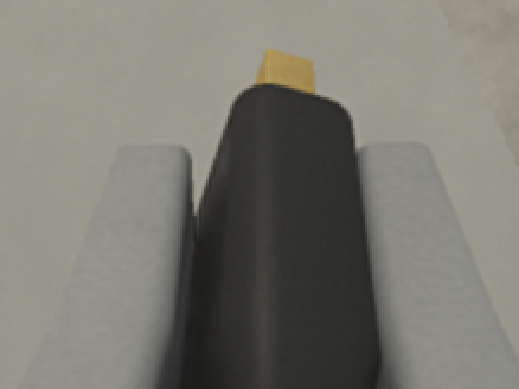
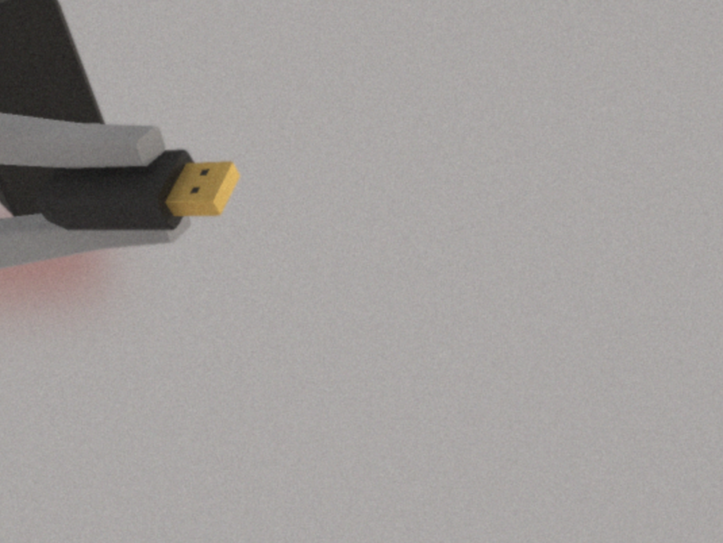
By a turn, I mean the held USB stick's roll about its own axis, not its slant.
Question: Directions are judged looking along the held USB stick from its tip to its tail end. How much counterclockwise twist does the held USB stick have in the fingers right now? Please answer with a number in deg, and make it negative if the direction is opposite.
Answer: +18

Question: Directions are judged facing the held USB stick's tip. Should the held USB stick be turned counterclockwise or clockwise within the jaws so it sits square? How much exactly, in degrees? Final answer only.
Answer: 18° clockwise

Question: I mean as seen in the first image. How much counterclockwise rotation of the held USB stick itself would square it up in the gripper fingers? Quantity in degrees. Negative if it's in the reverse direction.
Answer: +18

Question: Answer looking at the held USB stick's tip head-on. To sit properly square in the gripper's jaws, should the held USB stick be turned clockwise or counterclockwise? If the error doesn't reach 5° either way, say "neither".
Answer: Clockwise
